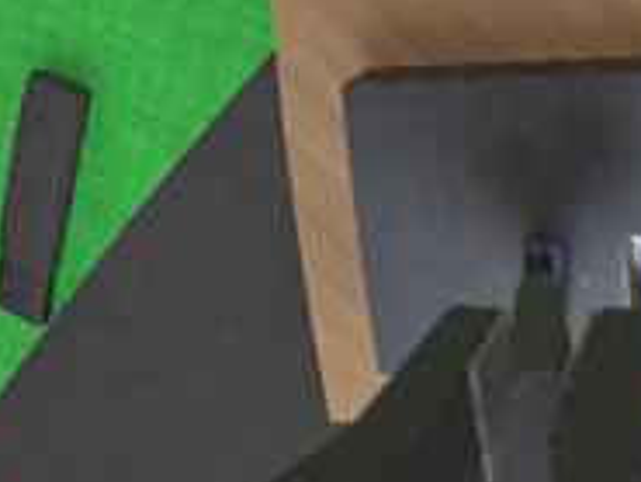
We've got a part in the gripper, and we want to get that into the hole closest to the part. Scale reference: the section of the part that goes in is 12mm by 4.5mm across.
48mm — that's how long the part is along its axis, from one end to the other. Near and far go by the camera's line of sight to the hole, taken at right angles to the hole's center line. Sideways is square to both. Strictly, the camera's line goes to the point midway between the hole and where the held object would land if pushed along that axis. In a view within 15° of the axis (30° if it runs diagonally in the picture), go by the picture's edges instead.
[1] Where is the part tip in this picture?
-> (542, 292)
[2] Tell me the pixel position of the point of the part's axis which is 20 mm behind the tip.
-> (543, 338)
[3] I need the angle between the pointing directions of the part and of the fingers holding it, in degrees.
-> 14
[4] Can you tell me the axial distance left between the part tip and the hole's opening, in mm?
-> 1.6
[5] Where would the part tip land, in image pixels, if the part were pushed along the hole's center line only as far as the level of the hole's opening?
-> (544, 288)
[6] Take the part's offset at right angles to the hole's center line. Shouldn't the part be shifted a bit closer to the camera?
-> Yes
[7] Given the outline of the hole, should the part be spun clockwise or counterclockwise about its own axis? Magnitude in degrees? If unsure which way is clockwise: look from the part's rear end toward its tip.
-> 0 deg
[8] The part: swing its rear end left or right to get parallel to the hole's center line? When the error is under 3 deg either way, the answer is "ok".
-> Left
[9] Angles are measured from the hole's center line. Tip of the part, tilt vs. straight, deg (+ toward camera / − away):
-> -6°
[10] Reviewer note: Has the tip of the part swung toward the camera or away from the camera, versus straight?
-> The tip has swung 6° away from the camera.
